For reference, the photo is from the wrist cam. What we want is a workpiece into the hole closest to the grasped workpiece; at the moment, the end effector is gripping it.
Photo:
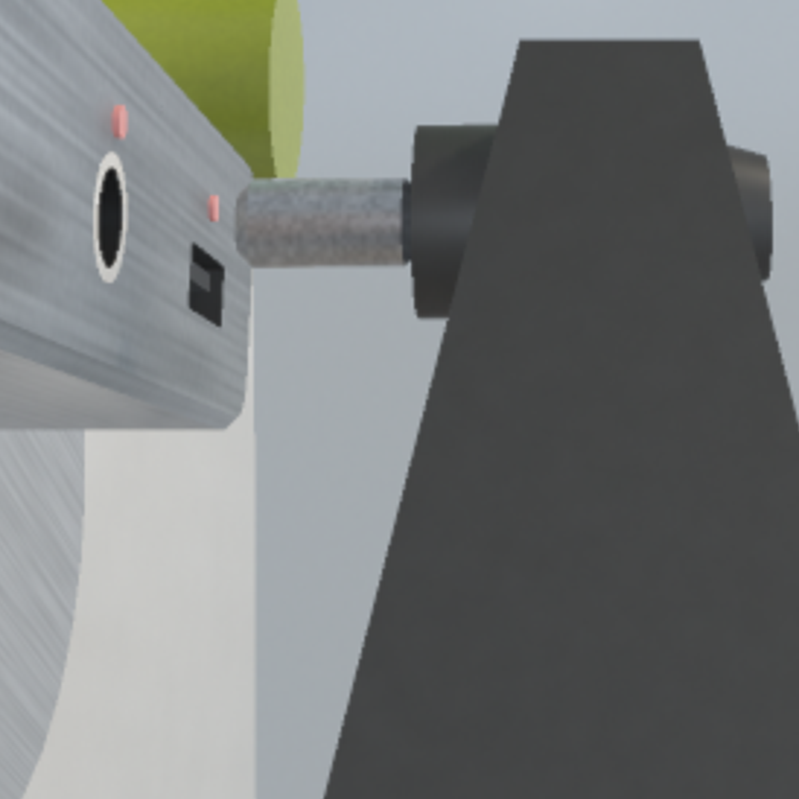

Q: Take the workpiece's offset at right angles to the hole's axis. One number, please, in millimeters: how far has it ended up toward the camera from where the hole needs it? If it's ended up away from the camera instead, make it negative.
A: -4.7 mm
